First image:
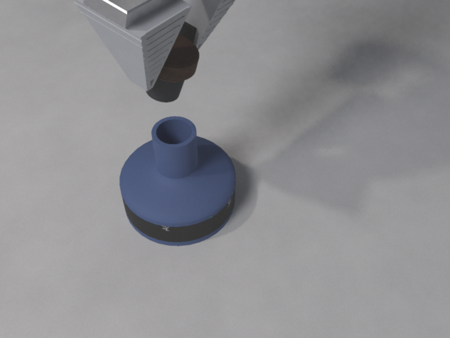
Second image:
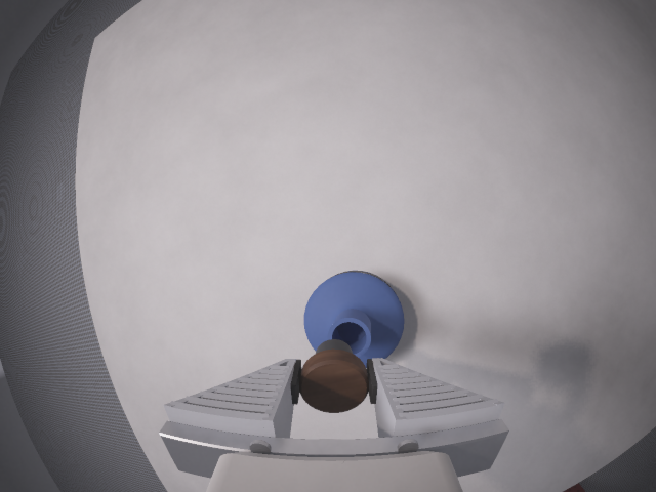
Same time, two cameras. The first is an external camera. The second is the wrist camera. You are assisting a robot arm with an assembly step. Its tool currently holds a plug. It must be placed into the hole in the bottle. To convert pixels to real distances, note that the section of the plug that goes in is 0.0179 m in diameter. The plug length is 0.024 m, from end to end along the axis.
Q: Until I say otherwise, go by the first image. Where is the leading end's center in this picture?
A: [162, 90]
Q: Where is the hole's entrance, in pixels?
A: [173, 131]
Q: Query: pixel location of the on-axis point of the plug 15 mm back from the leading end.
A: [167, 64]
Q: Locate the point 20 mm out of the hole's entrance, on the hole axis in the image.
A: [171, 101]
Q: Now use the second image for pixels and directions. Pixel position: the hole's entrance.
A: [349, 338]
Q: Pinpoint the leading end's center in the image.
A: [333, 355]
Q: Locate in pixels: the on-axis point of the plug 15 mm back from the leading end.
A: [334, 375]
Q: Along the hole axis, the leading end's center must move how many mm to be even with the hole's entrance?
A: 29.2 mm
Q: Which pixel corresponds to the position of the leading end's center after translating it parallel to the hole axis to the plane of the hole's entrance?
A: [341, 336]
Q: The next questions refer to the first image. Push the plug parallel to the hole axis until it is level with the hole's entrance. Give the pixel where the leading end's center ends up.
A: [167, 135]
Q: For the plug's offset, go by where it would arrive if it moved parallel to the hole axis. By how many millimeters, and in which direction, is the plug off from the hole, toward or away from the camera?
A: 2.5 mm toward the camera
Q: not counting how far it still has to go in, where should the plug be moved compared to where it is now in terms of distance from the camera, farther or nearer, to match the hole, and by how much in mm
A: farther, 2.5 mm
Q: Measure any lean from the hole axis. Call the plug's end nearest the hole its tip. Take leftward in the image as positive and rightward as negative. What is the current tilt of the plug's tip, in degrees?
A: 14°
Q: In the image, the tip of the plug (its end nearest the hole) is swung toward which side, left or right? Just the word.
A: left
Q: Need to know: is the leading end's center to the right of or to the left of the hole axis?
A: left
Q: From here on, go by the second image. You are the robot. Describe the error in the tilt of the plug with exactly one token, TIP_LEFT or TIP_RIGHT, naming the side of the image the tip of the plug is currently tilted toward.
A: TIP_LEFT
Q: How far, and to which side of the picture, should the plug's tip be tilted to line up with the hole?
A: 11° to the right
